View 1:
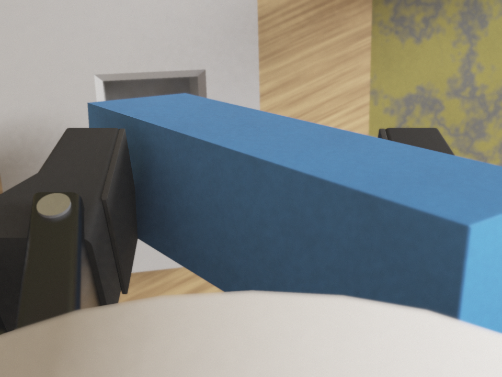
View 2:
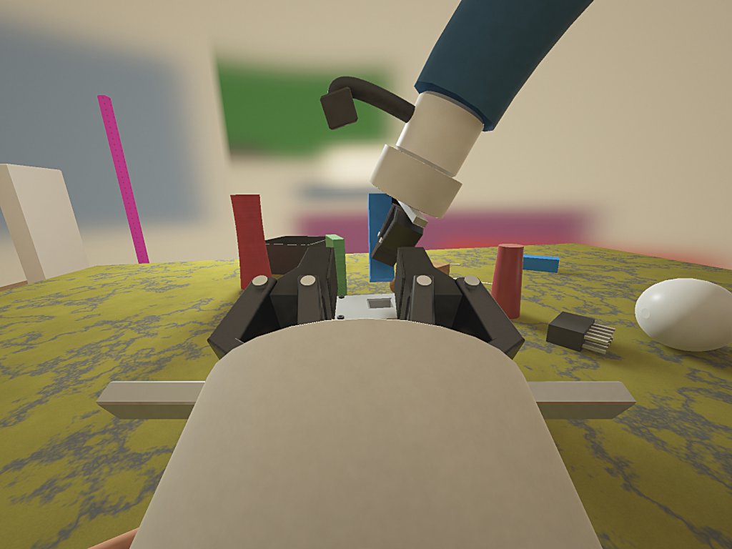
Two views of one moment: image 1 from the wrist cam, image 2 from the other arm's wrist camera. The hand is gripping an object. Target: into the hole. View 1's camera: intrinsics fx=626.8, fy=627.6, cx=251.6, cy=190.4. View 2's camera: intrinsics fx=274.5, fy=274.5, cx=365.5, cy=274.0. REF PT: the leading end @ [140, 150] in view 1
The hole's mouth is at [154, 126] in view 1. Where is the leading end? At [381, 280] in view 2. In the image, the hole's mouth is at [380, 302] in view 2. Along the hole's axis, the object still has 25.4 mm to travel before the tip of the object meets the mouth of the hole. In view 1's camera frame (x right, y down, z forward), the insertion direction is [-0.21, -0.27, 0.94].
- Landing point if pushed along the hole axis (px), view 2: [381, 304]
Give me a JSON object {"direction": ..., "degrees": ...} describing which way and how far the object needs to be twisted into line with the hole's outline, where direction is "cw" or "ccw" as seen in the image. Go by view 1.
{"direction": "ccw", "degrees": 2}
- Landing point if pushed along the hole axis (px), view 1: [135, 129]
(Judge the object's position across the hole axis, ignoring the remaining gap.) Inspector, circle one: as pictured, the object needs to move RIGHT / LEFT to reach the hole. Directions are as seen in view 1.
Right
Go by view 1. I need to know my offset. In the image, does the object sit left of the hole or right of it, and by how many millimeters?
Left of it, 4.7 mm
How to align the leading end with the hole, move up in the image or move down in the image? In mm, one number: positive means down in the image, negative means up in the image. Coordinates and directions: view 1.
-0.6
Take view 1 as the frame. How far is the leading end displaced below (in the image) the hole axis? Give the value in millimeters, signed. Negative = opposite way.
0.6
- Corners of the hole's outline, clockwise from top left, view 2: [368, 299], [390, 298], [394, 306], [370, 307]
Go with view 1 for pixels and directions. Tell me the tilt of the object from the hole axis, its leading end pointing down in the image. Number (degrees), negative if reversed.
-1
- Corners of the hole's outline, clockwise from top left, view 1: [102, 81], [198, 77], [203, 168], [111, 175]
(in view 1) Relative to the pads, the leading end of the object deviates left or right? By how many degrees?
38° left
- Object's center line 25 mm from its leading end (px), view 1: [207, 177]
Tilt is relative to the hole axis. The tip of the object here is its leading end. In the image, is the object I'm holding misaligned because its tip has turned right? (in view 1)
No
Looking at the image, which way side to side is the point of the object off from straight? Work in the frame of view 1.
Left
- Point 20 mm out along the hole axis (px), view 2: [380, 284]
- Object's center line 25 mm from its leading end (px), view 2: [380, 255]
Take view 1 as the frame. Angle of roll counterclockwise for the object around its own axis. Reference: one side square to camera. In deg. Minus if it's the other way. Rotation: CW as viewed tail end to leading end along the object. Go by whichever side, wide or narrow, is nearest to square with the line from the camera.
27
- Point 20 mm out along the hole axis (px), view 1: [160, 142]
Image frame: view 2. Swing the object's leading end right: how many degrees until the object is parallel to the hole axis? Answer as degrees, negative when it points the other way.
-1
